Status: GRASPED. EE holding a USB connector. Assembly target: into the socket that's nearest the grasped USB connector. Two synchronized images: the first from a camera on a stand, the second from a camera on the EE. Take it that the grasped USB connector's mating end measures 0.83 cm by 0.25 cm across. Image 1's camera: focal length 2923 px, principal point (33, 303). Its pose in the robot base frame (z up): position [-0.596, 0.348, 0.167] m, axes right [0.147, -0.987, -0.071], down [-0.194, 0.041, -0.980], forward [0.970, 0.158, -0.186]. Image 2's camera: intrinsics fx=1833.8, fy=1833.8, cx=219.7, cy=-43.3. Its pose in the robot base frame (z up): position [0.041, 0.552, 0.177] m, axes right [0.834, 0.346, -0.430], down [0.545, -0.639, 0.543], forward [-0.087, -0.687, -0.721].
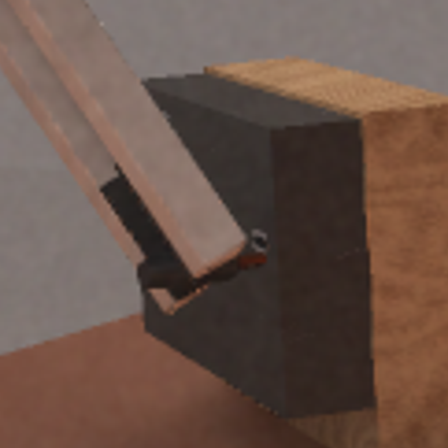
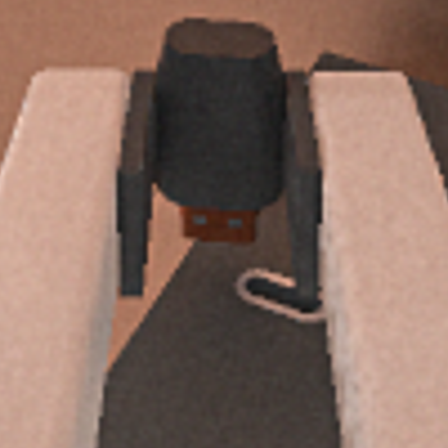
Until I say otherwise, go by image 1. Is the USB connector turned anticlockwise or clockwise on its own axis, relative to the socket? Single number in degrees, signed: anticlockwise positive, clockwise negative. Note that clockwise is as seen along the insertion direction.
19

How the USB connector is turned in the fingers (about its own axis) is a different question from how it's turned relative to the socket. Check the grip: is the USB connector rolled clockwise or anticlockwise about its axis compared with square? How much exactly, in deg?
Clockwise, 6°

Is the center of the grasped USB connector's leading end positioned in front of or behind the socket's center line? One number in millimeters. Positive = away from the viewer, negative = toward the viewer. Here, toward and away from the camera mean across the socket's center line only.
-8.0

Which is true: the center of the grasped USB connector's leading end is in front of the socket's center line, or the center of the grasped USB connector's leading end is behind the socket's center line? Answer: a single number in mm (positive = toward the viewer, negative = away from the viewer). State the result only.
8.0

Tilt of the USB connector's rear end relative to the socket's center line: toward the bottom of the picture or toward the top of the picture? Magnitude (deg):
0°

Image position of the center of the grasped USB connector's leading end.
(261, 260)

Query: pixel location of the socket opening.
(260, 241)

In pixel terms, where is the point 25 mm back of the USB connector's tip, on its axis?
(153, 272)

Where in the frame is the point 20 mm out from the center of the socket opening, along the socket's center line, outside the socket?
(174, 251)

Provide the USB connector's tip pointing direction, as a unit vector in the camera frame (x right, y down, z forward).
[0.97, -0.11, 0.22]

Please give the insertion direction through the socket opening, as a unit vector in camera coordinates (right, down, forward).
[0.97, -0.11, 0.22]

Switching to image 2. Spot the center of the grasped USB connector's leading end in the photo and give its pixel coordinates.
(219, 235)

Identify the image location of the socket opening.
(283, 295)

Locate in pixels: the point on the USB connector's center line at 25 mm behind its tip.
(219, 54)

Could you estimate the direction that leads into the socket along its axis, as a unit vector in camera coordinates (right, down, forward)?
[0.00, 0.80, 0.60]

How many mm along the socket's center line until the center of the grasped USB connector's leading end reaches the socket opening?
2.7 mm

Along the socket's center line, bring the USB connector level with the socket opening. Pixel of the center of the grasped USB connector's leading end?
(219, 253)

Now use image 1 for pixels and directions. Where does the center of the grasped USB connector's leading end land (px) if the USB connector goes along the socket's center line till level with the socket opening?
(273, 258)

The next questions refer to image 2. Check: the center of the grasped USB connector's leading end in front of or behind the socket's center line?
Behind

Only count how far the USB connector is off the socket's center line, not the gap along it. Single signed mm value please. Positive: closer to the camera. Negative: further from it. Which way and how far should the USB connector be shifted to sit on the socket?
5.9

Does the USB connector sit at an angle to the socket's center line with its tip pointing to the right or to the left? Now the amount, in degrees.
0°

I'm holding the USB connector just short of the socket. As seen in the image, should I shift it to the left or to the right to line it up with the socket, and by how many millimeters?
To the right, 6.8 mm
